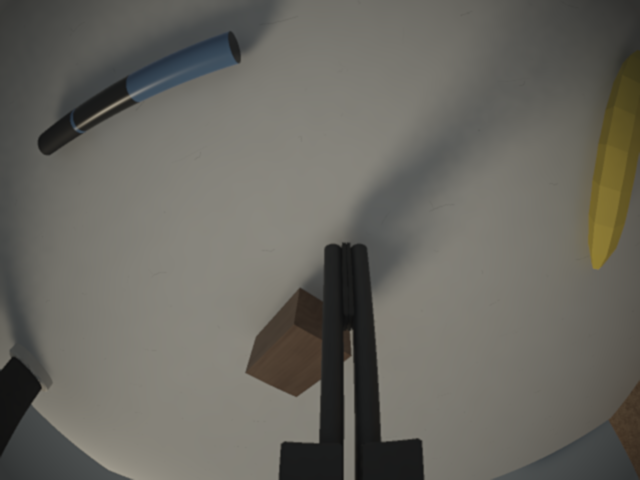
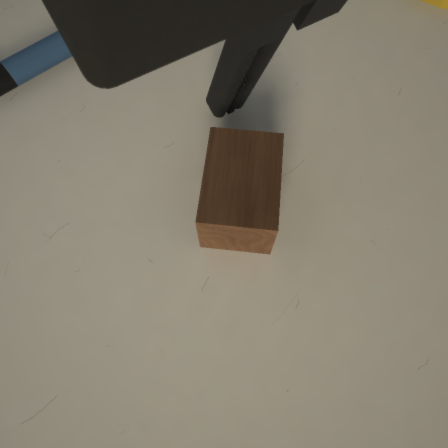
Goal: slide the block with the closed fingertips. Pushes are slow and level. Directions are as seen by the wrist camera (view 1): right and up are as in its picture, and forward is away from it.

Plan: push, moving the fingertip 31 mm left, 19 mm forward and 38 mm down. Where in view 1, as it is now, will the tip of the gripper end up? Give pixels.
[286, 317]

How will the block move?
It slides, and turns counterclockwise by about 35° (seen from above).

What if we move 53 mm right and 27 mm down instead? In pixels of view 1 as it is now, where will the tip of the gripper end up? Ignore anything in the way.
[444, 303]
